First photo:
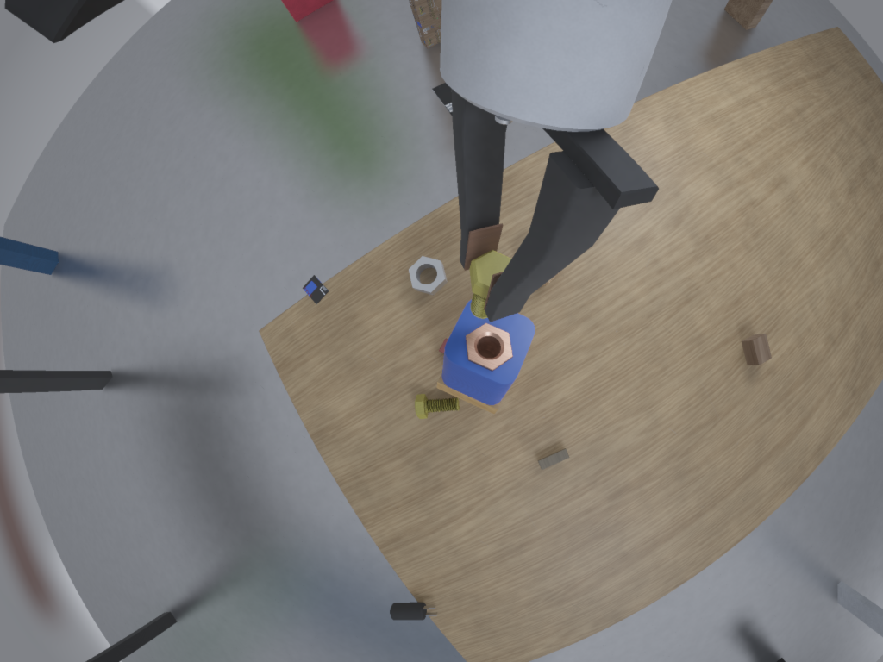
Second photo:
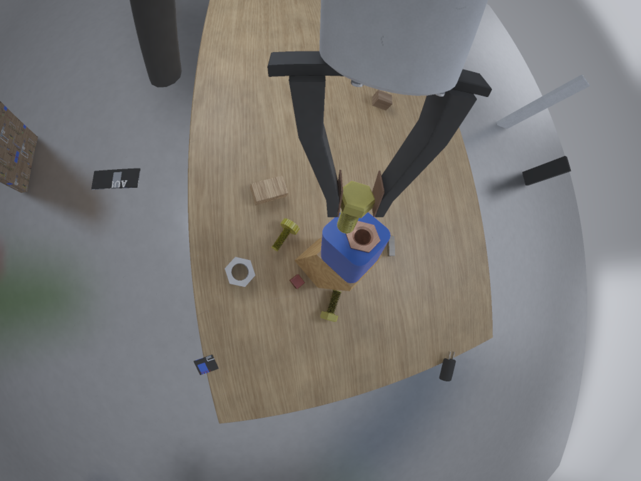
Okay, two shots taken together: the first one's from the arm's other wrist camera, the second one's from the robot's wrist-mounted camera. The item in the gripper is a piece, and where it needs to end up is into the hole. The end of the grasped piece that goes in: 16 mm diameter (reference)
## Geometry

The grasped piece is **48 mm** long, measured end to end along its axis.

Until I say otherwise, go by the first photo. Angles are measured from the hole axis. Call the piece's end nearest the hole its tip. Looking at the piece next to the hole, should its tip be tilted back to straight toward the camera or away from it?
Its tip should be tilted back toward the camera.
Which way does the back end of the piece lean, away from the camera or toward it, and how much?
Toward the camera, 4 degrees.
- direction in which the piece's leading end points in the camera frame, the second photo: [-0.11, 0.45, 0.89]
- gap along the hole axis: 19.5 mm
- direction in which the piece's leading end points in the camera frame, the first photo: [-0.06, 0.37, 0.93]
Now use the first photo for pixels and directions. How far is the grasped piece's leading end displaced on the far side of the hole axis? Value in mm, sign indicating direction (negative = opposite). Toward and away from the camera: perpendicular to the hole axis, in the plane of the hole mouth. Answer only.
+14.9
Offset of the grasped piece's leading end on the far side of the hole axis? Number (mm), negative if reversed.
+14.9
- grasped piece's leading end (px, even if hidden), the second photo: [345, 226]
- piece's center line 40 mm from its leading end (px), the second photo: [355, 200]
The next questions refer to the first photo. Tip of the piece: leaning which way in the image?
Left
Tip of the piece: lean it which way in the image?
Right
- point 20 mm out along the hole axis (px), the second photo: [366, 225]
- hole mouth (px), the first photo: [489, 345]
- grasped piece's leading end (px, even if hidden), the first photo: [481, 308]
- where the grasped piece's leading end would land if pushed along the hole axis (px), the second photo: [343, 236]
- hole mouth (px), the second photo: [363, 235]
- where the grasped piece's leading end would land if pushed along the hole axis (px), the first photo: [478, 321]
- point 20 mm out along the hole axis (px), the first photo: [494, 332]
